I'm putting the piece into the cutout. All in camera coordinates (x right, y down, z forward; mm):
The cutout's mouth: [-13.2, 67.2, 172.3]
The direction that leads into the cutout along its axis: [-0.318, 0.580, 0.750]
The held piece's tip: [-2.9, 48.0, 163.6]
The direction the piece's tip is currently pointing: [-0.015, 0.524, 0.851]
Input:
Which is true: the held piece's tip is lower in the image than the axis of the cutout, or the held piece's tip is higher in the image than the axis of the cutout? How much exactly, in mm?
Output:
Higher, 10 mm
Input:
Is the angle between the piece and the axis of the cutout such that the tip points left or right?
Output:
Right
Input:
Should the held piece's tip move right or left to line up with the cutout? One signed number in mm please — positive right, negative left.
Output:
-4
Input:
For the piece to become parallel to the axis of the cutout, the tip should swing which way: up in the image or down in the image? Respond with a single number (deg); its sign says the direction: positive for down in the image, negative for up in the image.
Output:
6
